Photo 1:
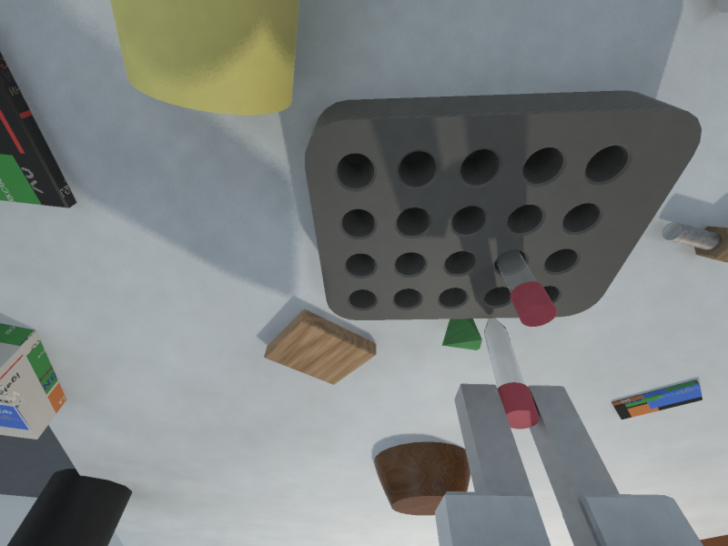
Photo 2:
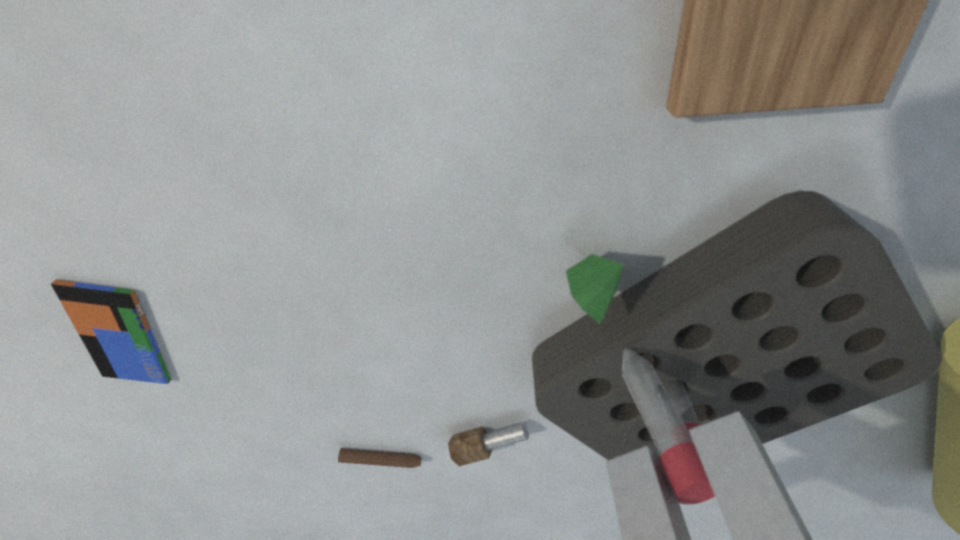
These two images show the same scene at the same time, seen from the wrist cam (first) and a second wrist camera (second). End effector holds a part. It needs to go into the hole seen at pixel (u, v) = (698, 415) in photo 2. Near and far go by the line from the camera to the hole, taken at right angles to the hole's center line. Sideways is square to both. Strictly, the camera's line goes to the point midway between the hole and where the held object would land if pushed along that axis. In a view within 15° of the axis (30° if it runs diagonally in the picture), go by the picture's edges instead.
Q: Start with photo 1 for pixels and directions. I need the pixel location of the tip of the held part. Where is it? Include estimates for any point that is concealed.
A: (491, 318)
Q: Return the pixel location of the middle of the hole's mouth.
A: (525, 220)
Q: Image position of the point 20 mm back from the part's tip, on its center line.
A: (503, 359)
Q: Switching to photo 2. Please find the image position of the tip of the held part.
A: (626, 350)
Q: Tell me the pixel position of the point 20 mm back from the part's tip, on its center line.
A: (656, 408)
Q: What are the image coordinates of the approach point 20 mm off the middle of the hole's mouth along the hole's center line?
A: (722, 472)
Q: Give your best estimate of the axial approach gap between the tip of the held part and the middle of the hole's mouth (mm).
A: 1 mm
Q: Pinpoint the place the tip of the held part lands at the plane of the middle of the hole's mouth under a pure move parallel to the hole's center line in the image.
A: (625, 347)
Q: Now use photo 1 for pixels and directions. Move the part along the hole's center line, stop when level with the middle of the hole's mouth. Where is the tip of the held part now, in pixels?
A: (490, 315)
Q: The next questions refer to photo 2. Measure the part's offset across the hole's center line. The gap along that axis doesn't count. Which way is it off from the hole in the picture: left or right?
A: Left
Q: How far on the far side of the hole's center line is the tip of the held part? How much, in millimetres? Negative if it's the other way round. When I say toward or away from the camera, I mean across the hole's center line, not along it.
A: -43
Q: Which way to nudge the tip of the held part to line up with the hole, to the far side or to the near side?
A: Far side
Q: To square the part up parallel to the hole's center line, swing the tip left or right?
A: Right
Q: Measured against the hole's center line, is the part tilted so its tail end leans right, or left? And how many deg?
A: Right, 7°
